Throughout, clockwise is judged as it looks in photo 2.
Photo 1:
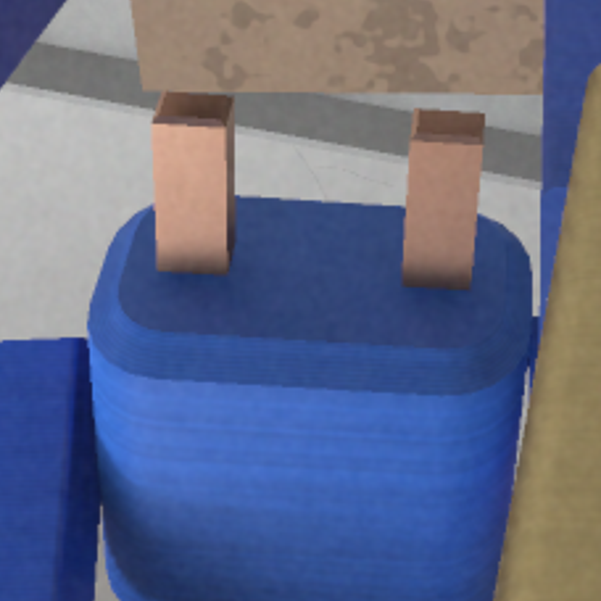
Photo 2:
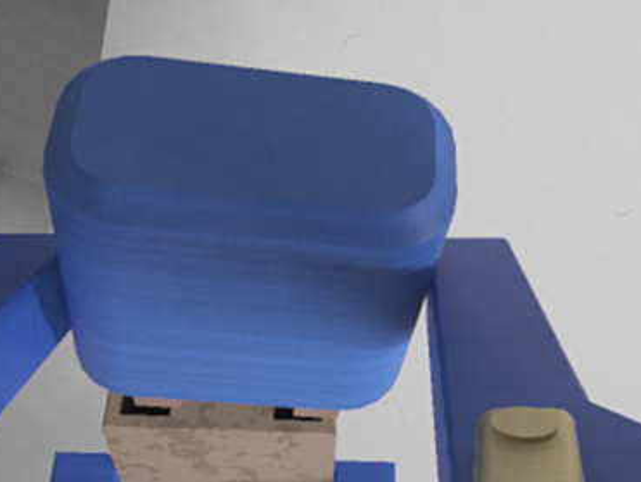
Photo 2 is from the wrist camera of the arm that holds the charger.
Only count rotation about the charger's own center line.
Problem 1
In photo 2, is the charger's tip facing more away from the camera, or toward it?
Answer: away
